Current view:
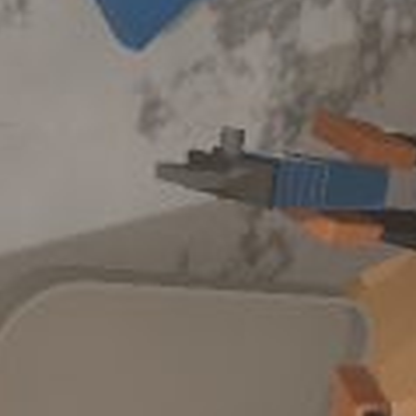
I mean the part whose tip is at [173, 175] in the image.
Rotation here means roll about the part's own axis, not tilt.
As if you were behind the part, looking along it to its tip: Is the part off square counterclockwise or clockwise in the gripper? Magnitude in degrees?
Clockwise, 15 degrees
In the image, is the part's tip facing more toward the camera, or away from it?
Toward
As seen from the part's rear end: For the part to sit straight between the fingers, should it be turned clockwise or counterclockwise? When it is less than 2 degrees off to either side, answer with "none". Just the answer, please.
Counterclockwise
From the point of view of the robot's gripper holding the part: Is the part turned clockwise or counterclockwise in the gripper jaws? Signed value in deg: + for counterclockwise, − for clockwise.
-15
